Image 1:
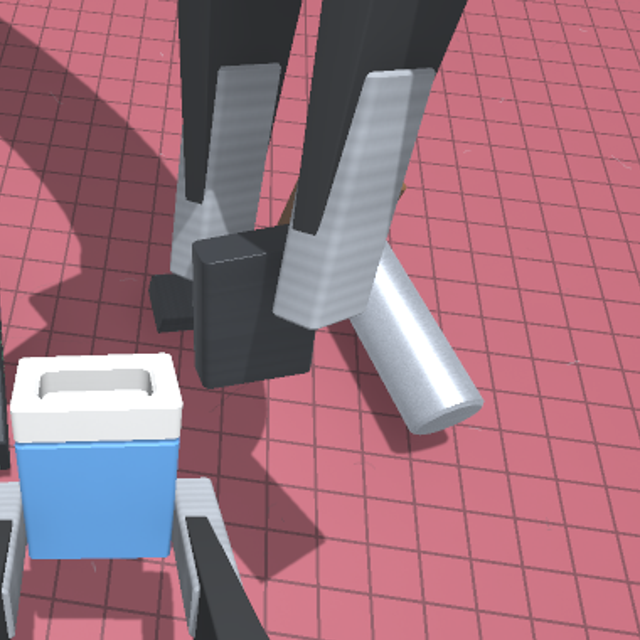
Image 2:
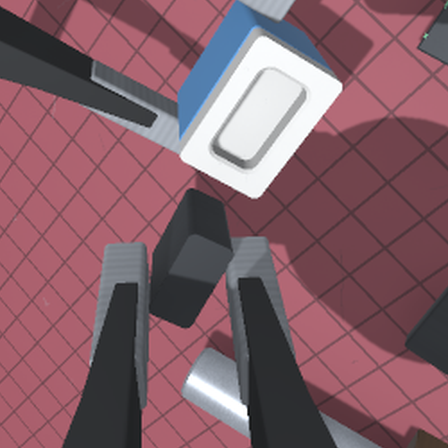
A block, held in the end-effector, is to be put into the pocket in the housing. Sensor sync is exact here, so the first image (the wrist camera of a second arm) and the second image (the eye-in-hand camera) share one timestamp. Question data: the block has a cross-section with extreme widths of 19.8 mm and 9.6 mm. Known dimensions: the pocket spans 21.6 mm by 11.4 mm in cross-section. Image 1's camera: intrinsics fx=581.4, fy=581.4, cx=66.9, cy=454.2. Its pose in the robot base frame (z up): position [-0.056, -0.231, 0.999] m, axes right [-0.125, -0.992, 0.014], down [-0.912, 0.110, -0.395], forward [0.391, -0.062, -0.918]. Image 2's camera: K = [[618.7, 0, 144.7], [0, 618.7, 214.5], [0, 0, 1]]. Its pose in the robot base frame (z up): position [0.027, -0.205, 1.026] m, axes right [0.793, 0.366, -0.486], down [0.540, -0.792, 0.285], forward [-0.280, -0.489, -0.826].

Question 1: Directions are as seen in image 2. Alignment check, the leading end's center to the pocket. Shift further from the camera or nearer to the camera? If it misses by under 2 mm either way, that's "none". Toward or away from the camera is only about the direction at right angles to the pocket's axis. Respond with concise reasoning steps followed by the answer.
Image 2: leading end at x=187, y=230, pocket at x=258, y=123
Image 1: leading end at x=250, y=367, pocket at x=95, y=380
Let g be the gap along the axis, d the offset away from image 2's camera, and s the offset to the right in image 2
s ≈ -18.9 mm
In image 2 it looks 17.9 mm out along the axis: 0.41 g + 0.9 d + 0.16 s = 17.9
In image 1 it looks 1.7 mm out along the axis: 0.87 g + 0.33 d + 0.38 s = 1.7
Solving: g = 1.7 mm, d = 22.5 mm
Answer: nearer
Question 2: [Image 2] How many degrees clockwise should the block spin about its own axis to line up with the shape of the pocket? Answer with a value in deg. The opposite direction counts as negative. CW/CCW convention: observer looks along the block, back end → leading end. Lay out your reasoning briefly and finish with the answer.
Across its leading end, its midline runs from x=169, y=222 to x=206, y=239
Matched to the pocket, that would run from x=169, y=220 to x=205, y=240
So it's rolled about 5° anticlockwise
Answer: 5
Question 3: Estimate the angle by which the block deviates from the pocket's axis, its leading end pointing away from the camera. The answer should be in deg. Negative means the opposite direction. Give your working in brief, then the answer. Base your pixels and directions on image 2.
Leading end at x=187, y=230
20 mm back along its center line: x=189, y=272
If it were straight, that would be at x=190, y=283
The difference has a component of 10.8 px nearer to the camera
At about 4.03 px/mm, that's 10.8 / 4.03 = 2.7 mm
Its back end leans asin(2.7 / 20) = 8° that way, so its leading end points further from the camera
Answer: 8
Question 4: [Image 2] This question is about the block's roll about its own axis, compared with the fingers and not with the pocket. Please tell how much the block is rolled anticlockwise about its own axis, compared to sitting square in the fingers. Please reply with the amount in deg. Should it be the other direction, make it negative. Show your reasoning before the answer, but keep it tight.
Across its leading end, its midline runs from x=169, y=222 to x=206, y=239
Square in the fingers, that would run from x=166, y=231 to x=208, y=229
So it's rolled about 29° clockwise
Answer: -29
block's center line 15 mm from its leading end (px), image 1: x=254, y=294
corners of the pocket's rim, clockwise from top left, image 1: x=40, y=368, x=148, y=364, x=154, y=394, x=37, y=398
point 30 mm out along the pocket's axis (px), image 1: x=91, y=218
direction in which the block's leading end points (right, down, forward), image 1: [0.16, 0.74, 0.66]
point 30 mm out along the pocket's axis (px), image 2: x=281, y=192
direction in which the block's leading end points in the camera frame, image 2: [0.04, -0.40, 0.92]
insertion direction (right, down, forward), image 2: [0.03, -0.52, 0.86]
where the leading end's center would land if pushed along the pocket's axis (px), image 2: x=187, y=227
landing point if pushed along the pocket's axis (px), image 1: x=249, y=374
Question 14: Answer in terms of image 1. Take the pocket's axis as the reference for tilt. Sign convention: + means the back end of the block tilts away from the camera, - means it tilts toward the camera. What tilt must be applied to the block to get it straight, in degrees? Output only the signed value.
+5
